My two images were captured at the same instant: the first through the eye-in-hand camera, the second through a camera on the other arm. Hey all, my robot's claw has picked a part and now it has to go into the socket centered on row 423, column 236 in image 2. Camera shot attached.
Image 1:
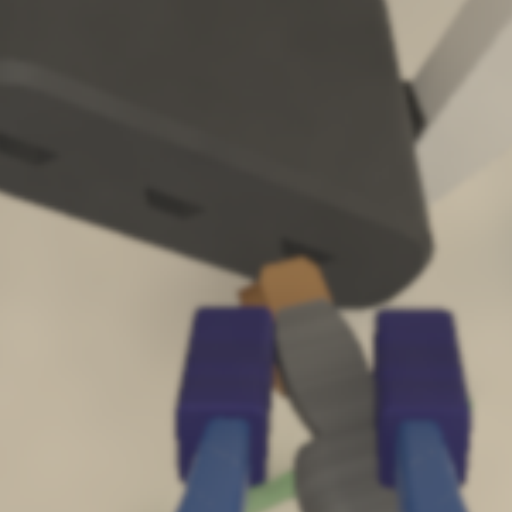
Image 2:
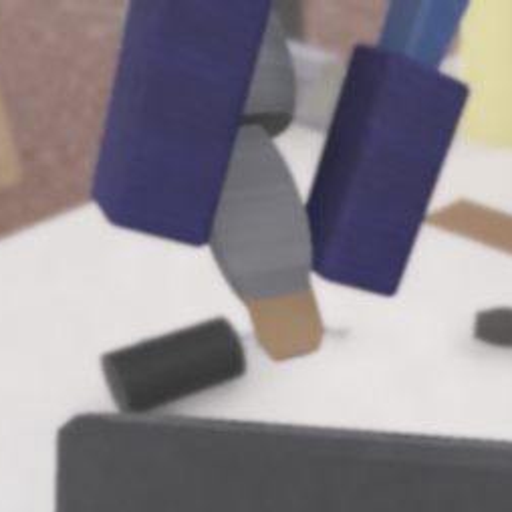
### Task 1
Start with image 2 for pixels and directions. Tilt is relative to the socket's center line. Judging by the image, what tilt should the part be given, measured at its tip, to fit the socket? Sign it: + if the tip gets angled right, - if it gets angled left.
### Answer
-19.4°
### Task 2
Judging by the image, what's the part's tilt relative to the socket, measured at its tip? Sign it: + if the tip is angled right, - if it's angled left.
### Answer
19.4°
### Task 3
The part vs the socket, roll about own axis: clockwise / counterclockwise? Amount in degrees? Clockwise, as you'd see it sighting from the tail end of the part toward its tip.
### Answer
25.7 deg counterclockwise
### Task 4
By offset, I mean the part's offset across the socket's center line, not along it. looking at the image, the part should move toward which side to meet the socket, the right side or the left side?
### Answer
the left side
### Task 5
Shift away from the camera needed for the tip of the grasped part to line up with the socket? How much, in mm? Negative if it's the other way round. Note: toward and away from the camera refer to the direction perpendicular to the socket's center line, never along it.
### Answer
4.5
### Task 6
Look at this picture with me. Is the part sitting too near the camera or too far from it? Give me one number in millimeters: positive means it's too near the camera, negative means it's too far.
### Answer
+4.5 mm
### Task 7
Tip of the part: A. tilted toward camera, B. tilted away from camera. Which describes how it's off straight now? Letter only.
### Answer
A
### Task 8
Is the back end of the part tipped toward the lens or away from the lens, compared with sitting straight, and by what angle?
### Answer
Away from the lens, 6.7°
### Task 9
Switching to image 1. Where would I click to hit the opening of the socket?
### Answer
[304, 254]
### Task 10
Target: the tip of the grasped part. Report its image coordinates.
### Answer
[282, 265]
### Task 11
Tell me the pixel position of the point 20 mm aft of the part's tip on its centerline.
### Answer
[342, 418]
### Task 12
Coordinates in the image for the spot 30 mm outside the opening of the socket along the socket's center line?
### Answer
[327, 460]
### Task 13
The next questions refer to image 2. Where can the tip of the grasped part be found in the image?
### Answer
[294, 357]
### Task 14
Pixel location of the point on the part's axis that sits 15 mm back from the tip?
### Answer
[250, 206]
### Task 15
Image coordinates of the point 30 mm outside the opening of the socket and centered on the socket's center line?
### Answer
[252, 119]
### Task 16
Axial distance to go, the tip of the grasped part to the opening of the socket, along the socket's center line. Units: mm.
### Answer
7.1 mm
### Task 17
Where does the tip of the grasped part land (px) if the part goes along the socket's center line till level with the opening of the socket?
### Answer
[289, 429]
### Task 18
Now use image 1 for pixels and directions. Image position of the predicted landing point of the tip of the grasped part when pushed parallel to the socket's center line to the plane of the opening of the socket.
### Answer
[278, 220]
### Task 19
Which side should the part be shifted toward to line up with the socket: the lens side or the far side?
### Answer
the far side
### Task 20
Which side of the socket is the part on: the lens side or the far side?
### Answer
the lens side
